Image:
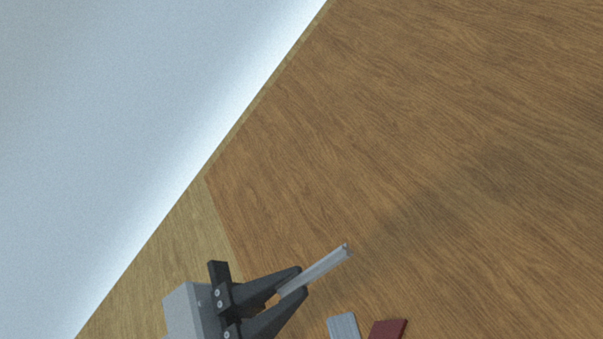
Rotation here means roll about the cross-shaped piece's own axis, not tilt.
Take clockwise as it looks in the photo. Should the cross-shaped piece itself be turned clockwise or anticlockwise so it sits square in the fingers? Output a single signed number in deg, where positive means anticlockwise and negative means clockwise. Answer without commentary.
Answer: 20
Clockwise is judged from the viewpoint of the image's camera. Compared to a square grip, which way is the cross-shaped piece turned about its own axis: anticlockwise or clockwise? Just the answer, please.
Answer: clockwise
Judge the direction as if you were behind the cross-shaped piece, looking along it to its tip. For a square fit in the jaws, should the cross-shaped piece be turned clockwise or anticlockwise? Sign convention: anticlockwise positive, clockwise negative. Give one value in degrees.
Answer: -20
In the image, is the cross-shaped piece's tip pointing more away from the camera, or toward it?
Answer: toward
